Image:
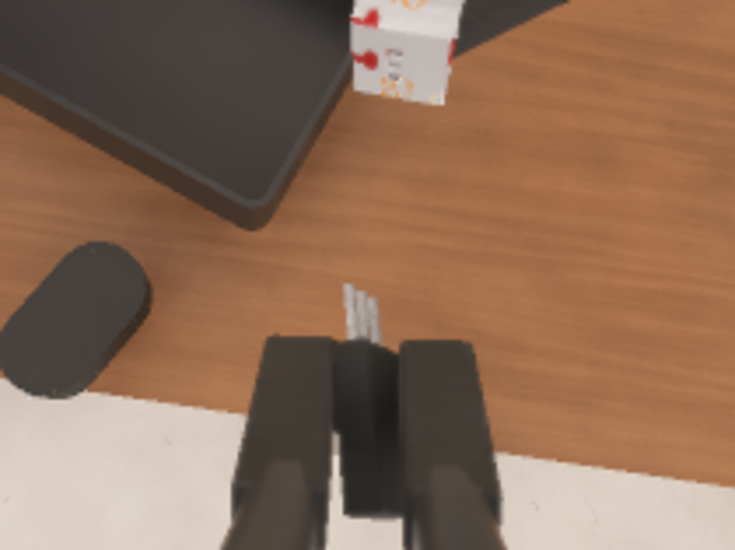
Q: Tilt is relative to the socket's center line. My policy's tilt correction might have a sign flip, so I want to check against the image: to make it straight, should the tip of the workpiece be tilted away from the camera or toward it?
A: The tip should be tilted toward the camera.

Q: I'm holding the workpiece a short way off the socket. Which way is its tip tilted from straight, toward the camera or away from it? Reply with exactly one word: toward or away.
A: away

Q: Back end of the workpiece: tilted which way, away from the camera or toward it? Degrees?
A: Toward the camera, 4°

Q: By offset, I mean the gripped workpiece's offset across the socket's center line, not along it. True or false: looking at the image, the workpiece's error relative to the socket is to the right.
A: True

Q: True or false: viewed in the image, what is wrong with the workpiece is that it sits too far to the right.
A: True

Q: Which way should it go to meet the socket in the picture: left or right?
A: Left

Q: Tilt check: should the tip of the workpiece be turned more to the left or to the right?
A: right

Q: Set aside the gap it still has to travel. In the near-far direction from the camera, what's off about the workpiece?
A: It's too far from the camera.

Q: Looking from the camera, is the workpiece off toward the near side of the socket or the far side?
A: Far side
